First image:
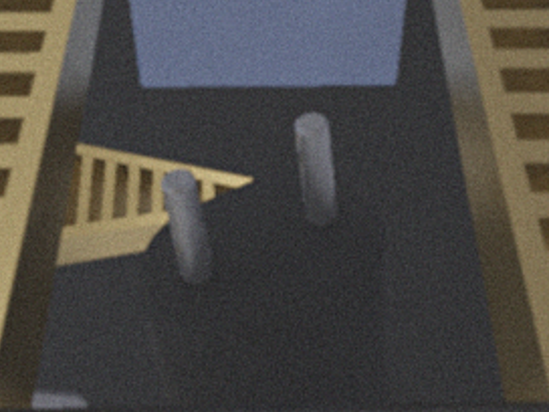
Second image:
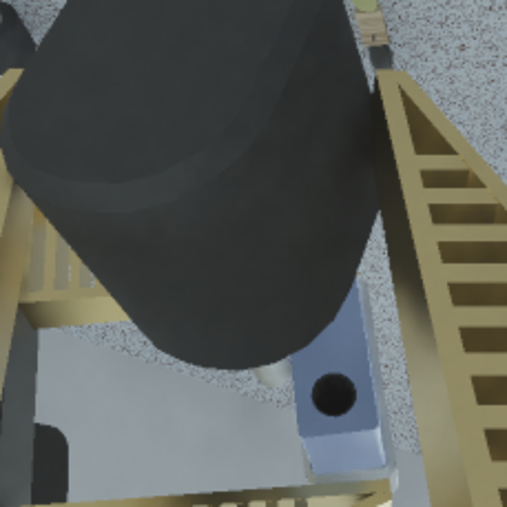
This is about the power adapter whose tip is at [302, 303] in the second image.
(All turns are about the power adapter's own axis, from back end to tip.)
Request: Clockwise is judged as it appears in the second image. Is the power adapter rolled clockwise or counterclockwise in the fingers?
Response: Clockwise

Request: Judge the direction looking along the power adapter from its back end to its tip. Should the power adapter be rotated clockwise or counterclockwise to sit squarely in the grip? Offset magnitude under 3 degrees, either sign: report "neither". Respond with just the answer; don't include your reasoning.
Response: Counterclockwise

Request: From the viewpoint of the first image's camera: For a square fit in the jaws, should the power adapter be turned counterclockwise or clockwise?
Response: Clockwise
